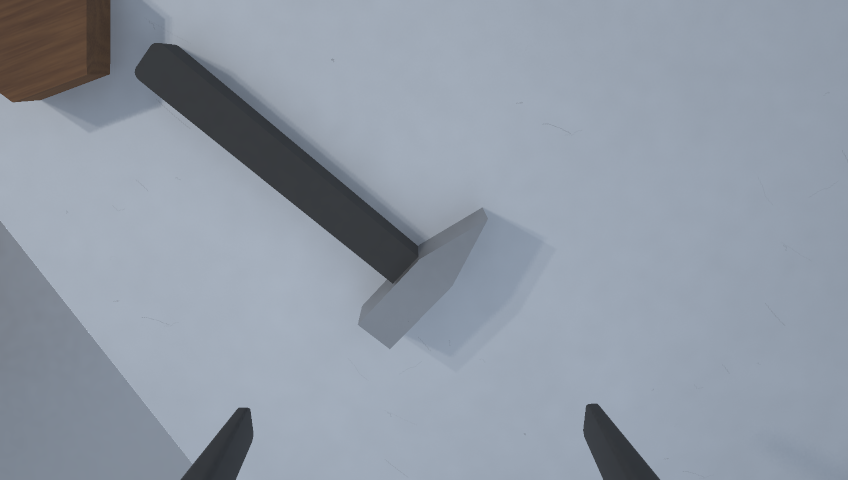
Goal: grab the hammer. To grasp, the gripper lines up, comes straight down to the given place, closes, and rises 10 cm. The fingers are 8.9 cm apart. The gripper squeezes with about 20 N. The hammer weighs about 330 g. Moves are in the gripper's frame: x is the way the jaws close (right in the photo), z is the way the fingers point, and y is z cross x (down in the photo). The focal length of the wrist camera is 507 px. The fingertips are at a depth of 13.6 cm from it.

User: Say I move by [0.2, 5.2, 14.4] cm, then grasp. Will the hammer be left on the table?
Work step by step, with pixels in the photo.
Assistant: Open fingertips: [344, 331] and [500, 329]
Their height above the table: 1.3 cm
Way in: clear.
The fingers overlap it by 1.0 cm from their tips.
They only catch its edge, so the first finger pushes it aside.
Answer: Yes

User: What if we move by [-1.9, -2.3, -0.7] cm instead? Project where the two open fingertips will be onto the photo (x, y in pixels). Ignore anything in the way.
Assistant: [153, 363] and [526, 360]

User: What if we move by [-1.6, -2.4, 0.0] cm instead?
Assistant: [179, 342] and [532, 339]
